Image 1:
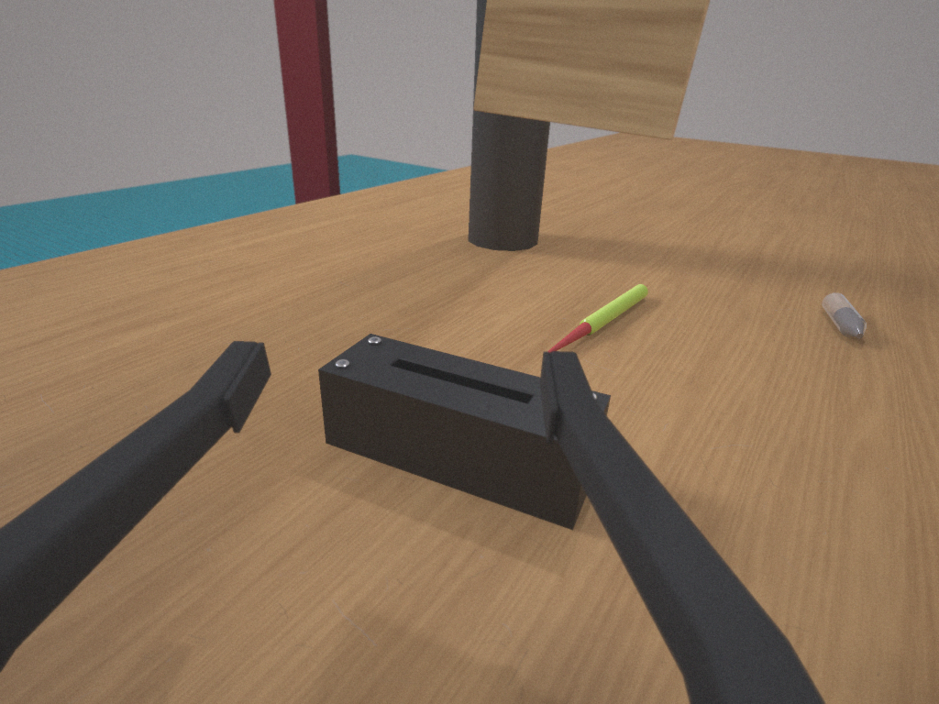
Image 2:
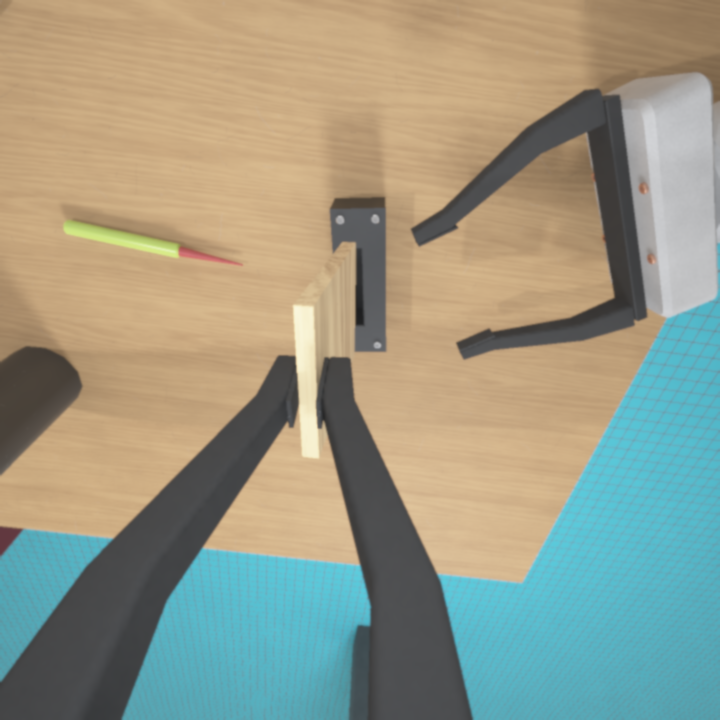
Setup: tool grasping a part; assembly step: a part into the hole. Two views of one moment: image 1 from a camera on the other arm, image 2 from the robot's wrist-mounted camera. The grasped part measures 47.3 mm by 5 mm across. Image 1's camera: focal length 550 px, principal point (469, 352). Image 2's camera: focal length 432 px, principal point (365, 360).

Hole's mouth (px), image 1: (459, 379)
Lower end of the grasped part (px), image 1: (568, 124)
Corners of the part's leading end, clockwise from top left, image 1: (473, 110), (482, 111), (672, 140), (669, 139)
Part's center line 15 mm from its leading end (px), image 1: (581, 52)
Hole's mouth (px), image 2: (358, 289)
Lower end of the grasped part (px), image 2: (348, 301)
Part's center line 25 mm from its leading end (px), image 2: (336, 327)
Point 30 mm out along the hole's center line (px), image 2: (355, 311)
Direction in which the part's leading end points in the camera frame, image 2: [0.13, -0.47, 0.87]
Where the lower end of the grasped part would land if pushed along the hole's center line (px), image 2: (358, 245)
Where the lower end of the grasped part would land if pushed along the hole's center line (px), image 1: (535, 401)

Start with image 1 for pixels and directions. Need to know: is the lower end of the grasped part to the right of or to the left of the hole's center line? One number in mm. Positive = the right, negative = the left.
23.9

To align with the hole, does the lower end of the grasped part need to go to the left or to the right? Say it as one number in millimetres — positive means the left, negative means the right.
23.9

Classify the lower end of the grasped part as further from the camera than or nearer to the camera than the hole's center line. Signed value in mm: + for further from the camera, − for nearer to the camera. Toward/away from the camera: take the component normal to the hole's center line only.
-9.8

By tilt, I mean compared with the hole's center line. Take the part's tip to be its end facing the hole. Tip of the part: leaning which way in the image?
Left

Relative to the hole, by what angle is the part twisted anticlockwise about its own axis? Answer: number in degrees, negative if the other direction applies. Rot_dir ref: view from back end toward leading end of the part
-2.7

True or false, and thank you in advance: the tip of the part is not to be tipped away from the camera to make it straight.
False

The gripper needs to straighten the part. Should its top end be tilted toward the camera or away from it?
toward

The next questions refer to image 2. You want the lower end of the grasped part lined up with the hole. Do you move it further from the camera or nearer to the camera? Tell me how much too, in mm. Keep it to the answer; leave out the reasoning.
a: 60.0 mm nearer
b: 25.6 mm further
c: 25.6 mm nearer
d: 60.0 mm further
b
